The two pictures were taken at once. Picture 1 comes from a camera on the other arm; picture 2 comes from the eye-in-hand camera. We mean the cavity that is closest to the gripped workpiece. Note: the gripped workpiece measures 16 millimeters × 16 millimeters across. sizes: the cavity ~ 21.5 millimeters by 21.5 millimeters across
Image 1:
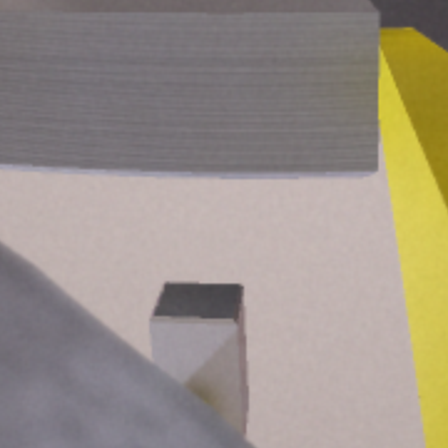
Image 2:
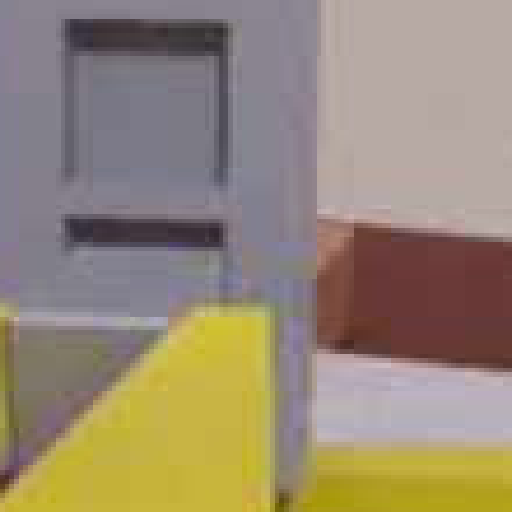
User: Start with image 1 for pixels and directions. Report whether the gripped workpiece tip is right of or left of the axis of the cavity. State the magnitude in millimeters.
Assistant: 6.3 mm left

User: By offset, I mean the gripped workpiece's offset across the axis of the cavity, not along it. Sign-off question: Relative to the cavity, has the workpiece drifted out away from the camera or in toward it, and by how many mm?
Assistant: In toward the camera, 6.0 mm
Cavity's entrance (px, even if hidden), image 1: [224, 145]
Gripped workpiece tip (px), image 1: [198, 299]
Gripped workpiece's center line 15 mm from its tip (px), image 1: [202, 364]
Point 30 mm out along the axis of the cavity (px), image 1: [230, 289]
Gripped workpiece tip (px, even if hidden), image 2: [153, 317]
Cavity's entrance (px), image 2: [143, 299]
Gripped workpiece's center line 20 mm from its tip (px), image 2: [115, 369]
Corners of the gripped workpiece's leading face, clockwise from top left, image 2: [87, 251], [216, 254], [218, 382], [91, 377]
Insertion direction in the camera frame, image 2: [-0.02, -0.10, 0.99]
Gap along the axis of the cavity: 29.0 mm
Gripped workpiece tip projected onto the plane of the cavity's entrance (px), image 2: [194, 260]
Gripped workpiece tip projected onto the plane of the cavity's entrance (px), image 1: [190, 156]

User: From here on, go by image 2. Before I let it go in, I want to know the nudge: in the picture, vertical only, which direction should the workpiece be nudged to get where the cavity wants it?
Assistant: Down

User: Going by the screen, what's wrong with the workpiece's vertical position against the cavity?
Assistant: It's high

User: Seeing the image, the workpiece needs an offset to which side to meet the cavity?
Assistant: The left

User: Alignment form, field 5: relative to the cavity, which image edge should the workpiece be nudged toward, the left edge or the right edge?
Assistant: Left edge
